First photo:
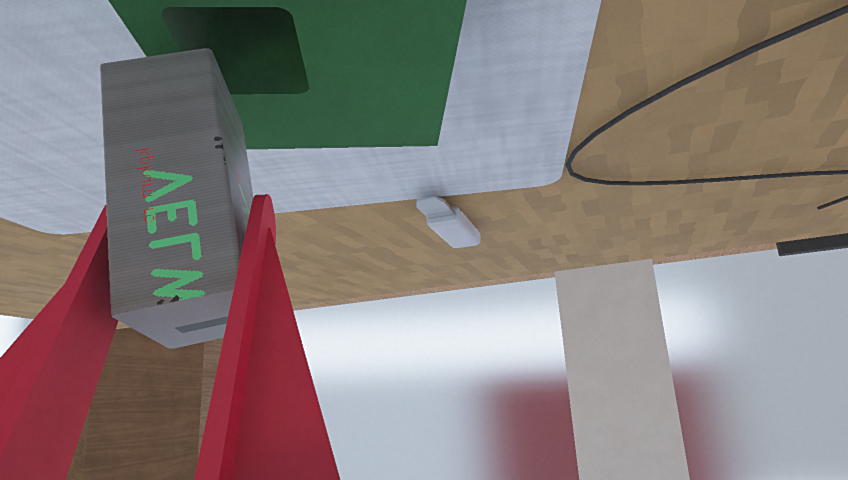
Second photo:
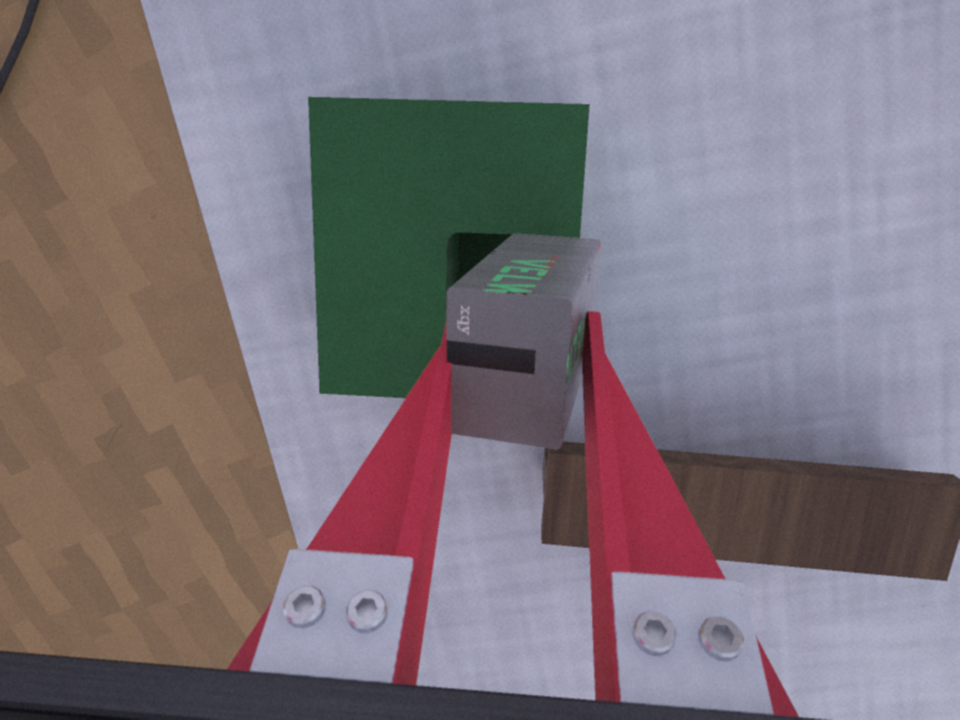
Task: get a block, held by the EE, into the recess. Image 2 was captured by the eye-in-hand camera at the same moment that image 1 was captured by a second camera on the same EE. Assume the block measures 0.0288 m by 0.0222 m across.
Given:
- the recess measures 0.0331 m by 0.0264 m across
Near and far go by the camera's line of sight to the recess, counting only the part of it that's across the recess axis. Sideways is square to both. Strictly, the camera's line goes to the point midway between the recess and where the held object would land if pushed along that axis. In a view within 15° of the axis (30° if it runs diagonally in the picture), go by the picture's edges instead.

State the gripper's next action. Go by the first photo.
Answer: Tilt the block's rear end 8 degrees left and 9 degrees away from the camera, pivoting on its tip. Shift the block 13 mm right and 7 mm toward the camera. Then slide it straight in.

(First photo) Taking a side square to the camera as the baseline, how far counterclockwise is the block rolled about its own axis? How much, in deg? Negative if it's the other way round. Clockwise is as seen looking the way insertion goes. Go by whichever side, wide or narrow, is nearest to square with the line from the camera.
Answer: +15

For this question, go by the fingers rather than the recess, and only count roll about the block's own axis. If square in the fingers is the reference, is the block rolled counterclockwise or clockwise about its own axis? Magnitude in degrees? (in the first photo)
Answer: 0 degrees
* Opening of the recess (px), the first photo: [243, 55]
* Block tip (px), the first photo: [179, 98]
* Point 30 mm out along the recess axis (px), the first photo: [238, 177]
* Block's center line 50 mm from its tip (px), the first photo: [200, 306]
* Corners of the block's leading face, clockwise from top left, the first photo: [97, 63], [210, 47], [243, 125], [152, 141]
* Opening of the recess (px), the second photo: [494, 296]
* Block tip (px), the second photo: [551, 293]
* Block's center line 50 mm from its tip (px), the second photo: [508, 364]
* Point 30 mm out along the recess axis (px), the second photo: [488, 320]
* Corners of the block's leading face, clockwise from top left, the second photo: [511, 232], [601, 239], [591, 351], [506, 342]
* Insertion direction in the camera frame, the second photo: [0.07, -0.27, 0.96]
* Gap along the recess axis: 9 mm
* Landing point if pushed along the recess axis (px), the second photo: [550, 287]
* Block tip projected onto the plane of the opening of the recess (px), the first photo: [181, 64]

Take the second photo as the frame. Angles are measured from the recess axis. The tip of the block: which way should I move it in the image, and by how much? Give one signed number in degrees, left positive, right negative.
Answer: 11°
